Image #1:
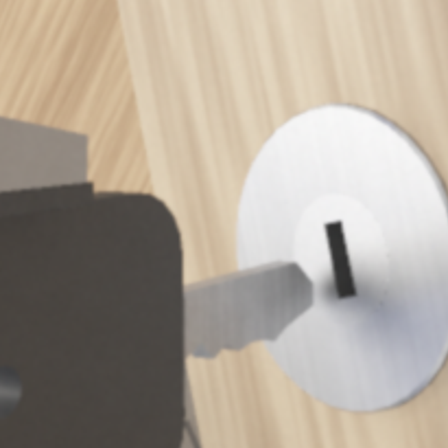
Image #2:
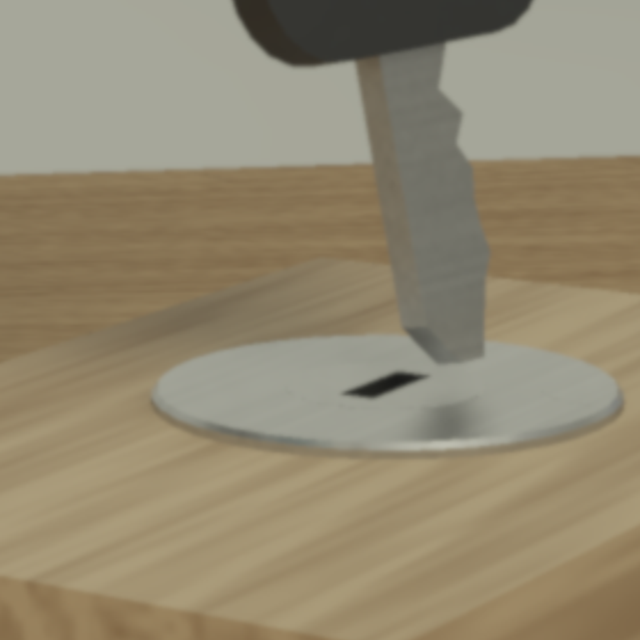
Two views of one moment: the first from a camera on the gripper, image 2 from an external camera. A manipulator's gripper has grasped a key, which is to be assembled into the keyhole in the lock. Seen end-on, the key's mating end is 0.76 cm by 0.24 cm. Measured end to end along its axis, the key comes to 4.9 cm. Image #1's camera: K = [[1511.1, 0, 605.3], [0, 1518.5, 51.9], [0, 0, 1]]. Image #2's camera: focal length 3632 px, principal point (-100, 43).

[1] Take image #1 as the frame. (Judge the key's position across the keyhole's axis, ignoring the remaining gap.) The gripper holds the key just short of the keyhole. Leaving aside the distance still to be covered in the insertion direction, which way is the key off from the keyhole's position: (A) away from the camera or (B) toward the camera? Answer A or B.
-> A

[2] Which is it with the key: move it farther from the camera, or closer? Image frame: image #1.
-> Move it closer to the camera, 4.4 mm.

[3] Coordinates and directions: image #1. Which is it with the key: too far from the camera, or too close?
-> Too far from the camera, 4.4 mm.

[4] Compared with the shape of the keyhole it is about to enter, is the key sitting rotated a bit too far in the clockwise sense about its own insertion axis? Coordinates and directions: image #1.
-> Yes

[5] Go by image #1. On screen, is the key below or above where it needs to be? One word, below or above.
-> below

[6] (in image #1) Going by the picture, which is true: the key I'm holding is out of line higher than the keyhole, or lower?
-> lower

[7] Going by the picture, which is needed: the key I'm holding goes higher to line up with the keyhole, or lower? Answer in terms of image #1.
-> higher

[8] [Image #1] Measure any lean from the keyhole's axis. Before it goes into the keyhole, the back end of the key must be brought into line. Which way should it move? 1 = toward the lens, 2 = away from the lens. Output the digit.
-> 2

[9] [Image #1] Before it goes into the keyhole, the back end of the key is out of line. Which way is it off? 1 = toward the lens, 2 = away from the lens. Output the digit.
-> 1

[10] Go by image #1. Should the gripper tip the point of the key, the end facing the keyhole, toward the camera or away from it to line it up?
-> Toward the camera
